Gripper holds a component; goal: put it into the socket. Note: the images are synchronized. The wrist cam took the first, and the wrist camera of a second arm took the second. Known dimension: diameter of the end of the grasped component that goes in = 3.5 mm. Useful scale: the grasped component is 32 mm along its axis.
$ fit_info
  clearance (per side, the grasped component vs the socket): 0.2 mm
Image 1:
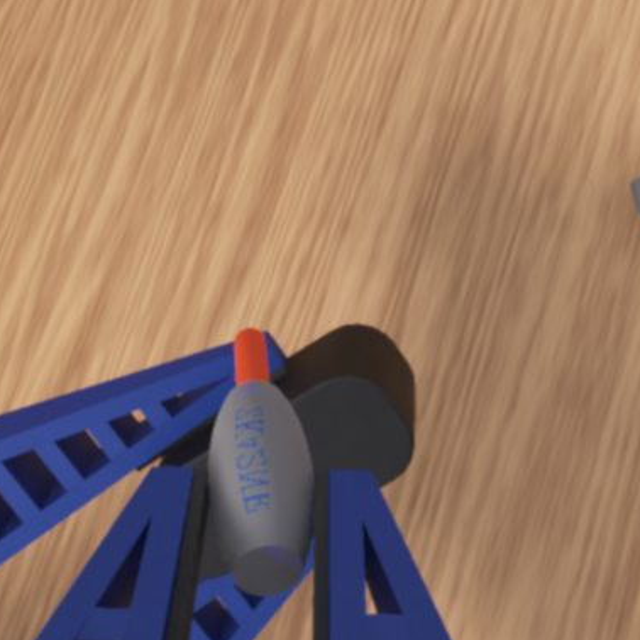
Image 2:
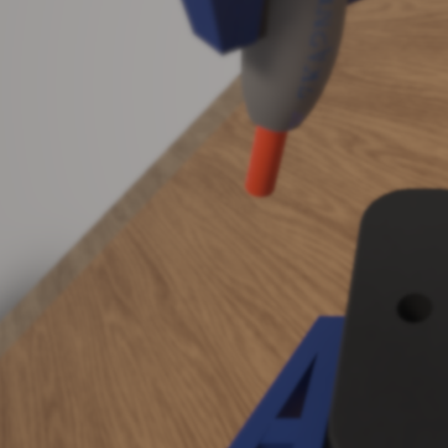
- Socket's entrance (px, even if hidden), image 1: (267, 483)
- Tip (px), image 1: (249, 339)
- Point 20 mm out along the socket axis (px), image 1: (237, 591)
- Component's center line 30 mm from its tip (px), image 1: (266, 553)
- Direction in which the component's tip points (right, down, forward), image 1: [-0.11, -0.43, 0.89]
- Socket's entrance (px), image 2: (414, 307)
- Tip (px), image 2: (259, 187)
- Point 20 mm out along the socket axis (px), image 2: (407, 168)
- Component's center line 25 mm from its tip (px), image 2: (299, 3)
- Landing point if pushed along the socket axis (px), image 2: (268, 226)
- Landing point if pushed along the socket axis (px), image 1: (258, 317)
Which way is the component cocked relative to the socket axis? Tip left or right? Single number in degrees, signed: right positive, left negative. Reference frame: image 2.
-18
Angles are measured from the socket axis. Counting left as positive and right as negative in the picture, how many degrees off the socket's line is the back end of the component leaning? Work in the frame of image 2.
-18°
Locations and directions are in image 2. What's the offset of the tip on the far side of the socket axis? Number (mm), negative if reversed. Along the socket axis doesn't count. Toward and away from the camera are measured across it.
+16
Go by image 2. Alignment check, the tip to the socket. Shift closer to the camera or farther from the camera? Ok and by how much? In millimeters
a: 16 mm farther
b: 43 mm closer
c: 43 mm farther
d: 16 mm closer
d
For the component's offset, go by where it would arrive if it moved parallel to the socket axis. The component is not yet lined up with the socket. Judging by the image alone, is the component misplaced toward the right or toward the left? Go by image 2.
Toward the left
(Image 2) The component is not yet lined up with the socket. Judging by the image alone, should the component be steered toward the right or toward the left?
Toward the right
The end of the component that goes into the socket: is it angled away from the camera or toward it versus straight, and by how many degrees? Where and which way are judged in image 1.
Toward the camera, 8°
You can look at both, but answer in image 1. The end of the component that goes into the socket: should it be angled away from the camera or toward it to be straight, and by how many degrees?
Away from the camera, 8°
